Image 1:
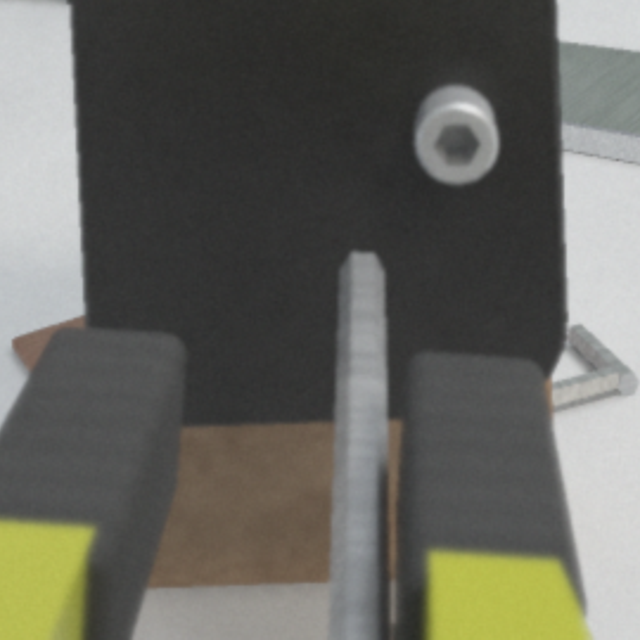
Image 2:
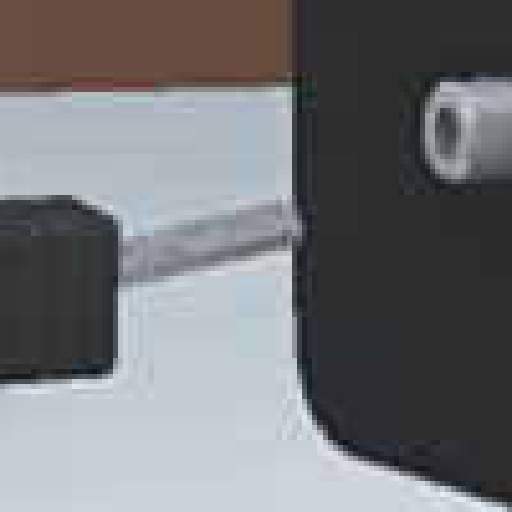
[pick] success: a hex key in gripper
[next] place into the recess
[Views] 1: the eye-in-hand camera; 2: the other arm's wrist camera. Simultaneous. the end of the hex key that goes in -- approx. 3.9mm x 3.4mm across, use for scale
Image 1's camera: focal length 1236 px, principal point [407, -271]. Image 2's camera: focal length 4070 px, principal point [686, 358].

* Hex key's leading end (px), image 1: [361, 268]
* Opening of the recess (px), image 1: [457, 145]
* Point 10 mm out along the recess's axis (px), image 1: [461, 186]
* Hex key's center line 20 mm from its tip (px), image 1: [361, 432]
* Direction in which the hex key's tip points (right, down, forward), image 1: [-0.03, -0.19, 0.98]
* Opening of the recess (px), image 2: [446, 132]
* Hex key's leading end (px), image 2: [292, 222]
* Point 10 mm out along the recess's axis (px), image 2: [333, 137]
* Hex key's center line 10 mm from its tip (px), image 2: [181, 249]
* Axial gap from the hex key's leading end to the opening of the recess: 9.0 mm
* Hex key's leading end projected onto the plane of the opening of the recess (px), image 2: [391, 216]
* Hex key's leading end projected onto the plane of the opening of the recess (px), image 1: [365, 225]
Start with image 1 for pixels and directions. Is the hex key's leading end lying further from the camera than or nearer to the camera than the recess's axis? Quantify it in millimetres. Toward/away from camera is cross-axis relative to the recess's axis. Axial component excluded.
8.0 mm further
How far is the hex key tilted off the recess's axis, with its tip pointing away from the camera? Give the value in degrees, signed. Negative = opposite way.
-9.0
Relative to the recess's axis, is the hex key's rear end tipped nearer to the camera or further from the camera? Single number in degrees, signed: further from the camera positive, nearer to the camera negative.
9.0
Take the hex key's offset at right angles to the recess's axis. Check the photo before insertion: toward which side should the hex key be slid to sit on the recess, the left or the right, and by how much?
The right, 9.0 mm
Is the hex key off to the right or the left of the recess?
It's off to the left.
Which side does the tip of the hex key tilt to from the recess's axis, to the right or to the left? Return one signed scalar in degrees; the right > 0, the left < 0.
-2.1
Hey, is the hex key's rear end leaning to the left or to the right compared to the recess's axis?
Right
